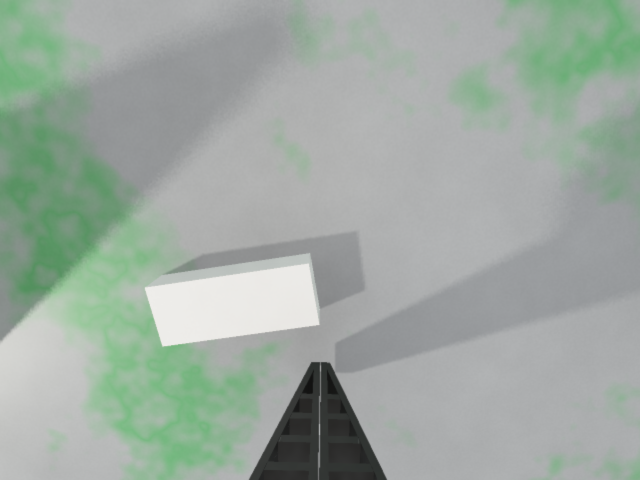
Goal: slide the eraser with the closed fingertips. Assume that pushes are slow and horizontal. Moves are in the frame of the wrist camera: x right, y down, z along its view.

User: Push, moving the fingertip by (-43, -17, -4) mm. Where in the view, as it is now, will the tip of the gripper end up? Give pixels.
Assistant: (189, 330)

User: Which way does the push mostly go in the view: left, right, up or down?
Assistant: left

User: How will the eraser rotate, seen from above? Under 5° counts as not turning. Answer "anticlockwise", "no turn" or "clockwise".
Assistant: clockwise
